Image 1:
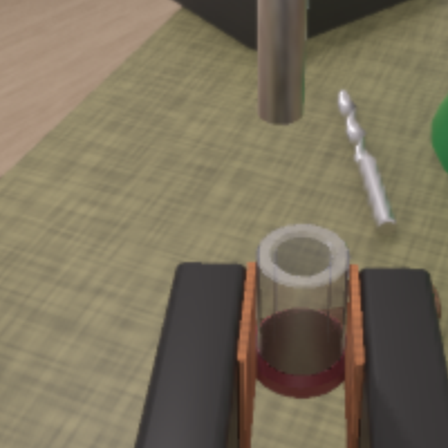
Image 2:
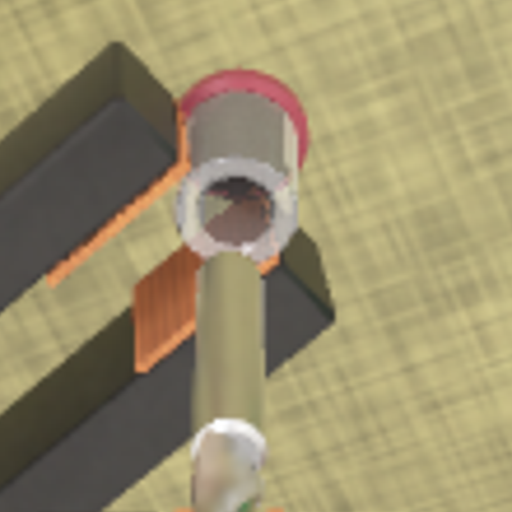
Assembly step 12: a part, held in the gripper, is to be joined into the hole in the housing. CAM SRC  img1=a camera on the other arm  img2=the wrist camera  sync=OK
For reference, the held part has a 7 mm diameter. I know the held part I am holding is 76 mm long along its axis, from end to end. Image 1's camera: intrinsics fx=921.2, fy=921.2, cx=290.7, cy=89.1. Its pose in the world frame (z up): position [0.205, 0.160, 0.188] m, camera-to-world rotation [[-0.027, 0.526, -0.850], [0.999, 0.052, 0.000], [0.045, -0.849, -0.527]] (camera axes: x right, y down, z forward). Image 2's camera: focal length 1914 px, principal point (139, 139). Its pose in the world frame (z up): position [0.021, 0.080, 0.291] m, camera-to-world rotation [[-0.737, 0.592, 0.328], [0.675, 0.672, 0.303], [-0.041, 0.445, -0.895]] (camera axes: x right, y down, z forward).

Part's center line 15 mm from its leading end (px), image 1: (282, 25)
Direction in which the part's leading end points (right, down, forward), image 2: [0.04, -0.42, 0.91]
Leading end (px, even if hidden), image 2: (229, 276)
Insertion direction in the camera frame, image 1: [-0.01, 0.85, 0.53]
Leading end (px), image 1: (280, 115)
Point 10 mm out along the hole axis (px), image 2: (234, 254)
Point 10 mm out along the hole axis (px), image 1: (304, 204)
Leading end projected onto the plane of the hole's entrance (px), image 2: (234, 177)
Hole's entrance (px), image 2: (236, 214)
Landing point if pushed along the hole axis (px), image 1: (279, 239)
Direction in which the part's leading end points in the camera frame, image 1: [-0.02, 0.86, 0.51]
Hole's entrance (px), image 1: (303, 253)
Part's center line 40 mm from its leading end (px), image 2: (229, 494)

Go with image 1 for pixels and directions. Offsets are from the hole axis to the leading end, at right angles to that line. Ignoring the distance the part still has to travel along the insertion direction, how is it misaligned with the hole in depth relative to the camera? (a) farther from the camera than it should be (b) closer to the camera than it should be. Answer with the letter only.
a

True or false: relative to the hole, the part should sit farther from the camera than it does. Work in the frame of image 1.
False

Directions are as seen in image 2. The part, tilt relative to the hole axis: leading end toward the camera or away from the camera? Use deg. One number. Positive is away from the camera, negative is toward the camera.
0
